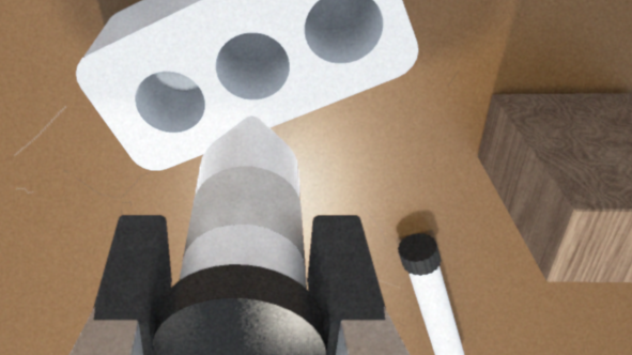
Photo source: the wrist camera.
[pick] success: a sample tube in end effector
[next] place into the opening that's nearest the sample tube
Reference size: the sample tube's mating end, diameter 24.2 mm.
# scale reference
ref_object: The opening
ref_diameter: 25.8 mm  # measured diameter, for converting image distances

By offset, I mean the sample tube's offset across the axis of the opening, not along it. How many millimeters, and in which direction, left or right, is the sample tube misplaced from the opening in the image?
1.0 mm, right

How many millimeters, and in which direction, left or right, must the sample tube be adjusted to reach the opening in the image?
1.0 mm, left

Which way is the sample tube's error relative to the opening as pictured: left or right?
Right

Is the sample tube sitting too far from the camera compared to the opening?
No

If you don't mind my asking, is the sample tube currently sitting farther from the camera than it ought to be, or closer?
closer

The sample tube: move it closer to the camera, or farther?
Farther
